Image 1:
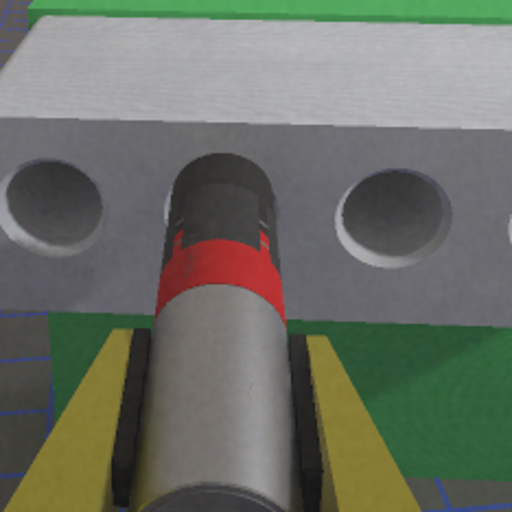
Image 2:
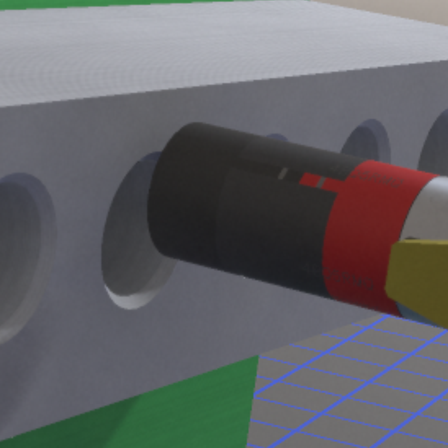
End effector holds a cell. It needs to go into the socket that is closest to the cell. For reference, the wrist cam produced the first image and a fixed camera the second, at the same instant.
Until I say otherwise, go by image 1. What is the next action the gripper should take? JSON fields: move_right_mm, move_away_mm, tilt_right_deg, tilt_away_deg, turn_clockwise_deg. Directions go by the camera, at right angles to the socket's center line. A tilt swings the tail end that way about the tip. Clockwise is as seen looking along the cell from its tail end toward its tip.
{"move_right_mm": -0.1, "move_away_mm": 6.6, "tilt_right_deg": 0, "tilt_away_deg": 0, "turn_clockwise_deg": 0}
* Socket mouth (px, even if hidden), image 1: (221, 214)
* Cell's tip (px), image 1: (222, 196)
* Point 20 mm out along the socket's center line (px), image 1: (219, 283)
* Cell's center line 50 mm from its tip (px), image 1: (217, 428)
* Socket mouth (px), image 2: (146, 230)
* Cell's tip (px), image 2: (182, 189)
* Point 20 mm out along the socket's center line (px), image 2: (277, 263)
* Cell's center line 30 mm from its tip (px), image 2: (386, 238)
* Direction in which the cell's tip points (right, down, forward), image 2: [-0.86, -0.22, 0.47]
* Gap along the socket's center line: 5 mm
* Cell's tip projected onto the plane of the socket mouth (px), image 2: (153, 182)
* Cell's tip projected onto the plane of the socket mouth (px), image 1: (222, 183)
